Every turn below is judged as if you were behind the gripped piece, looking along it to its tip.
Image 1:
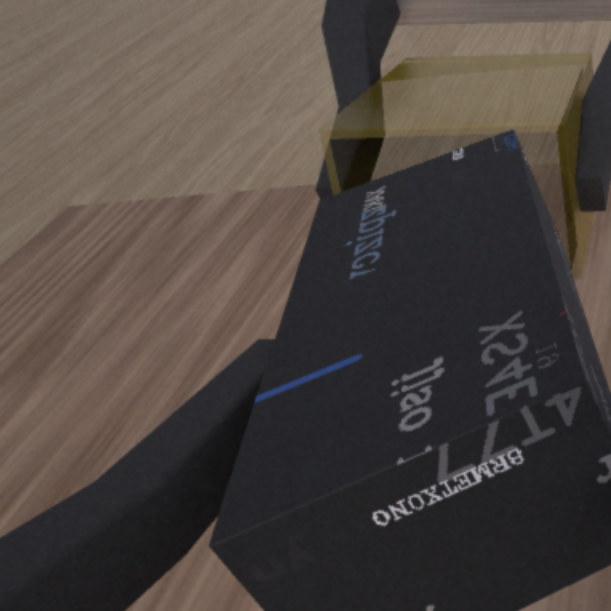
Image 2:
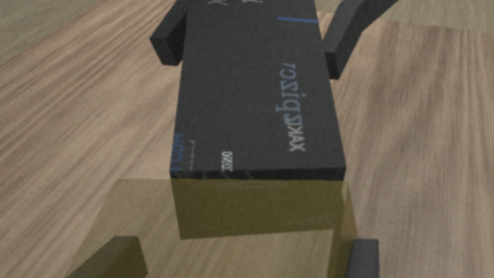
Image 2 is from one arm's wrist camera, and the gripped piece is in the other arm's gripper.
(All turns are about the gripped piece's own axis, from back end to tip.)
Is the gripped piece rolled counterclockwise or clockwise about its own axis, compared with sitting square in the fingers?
Counterclockwise
